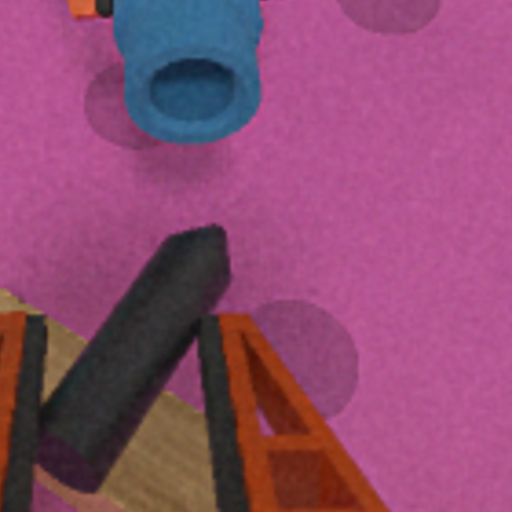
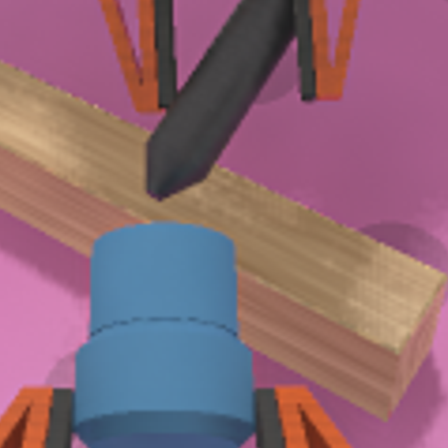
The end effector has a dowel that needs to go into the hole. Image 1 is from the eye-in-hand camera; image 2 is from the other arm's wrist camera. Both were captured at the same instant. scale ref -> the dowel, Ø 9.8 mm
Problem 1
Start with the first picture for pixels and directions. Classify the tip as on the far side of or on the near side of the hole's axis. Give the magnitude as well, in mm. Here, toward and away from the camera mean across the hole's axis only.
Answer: 11.4 mm to the far side
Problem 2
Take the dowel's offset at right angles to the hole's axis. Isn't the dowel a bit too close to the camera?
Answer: No
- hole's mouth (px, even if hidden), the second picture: [163, 250]
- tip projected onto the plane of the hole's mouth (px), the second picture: [153, 282]
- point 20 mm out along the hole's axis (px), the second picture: [162, 109]
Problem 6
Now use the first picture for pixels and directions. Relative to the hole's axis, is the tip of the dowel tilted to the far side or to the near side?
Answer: far side
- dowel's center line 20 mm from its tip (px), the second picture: [225, 83]
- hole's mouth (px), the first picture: [193, 97]
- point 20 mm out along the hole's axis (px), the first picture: [202, 219]
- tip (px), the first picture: [218, 231]
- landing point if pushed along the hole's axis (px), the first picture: [211, 156]
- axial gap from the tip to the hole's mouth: 12.7 mm
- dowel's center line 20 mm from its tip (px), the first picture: [136, 349]
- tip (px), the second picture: [153, 195]
